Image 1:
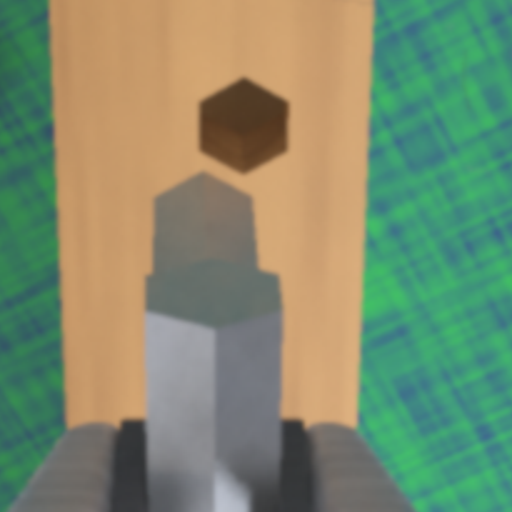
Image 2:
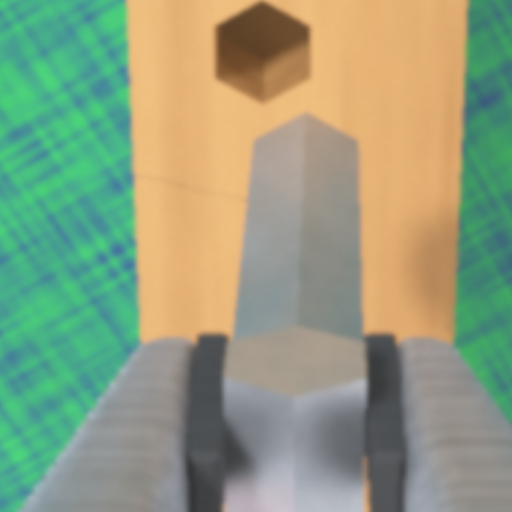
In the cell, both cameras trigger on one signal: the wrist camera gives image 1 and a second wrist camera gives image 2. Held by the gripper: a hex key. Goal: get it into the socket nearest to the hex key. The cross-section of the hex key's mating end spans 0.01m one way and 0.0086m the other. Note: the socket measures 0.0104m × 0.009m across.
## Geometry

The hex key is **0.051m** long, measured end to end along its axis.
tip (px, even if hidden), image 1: (203, 220)
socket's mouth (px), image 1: (243, 126)
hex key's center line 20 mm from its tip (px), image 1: (206, 325)
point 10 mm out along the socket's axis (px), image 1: (245, 161)
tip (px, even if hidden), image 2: (306, 166)
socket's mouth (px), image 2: (262, 52)
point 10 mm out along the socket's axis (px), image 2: (260, 91)
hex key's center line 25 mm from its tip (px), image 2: (301, 290)
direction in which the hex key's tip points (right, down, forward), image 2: [0.02, -0.44, 0.90]
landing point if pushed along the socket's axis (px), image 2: (304, 56)
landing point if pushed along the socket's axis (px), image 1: (204, 122)

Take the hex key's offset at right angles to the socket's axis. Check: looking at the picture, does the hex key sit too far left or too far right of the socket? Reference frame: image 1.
Too far left

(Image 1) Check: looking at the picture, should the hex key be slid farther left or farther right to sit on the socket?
Farther right

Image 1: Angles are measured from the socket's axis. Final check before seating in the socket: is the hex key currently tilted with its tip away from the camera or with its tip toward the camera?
It is tilted with its tip 3° toward the camera.

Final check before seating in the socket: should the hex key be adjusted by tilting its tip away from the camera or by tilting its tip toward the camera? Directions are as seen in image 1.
It should be adjusted by tilting its tip 3° away from the camera.

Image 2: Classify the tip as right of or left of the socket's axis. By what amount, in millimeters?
4.0 mm right

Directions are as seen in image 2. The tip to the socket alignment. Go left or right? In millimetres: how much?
4.0 mm left
